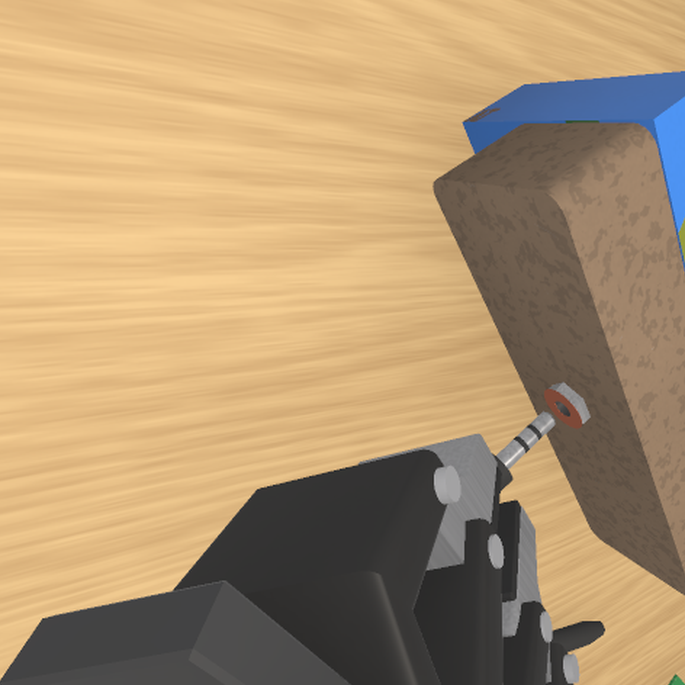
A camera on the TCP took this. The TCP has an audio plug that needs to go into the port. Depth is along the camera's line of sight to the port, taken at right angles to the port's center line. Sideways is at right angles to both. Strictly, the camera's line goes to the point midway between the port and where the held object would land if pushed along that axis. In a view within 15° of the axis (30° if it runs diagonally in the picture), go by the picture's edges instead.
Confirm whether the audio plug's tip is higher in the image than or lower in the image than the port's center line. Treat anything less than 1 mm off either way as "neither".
neither
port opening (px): (562, 408)
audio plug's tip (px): (550, 416)
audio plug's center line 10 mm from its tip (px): (514, 451)
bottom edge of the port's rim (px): (569, 416)
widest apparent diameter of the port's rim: 20 px
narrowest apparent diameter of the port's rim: 8 px
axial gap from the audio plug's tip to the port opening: 2.6 mm
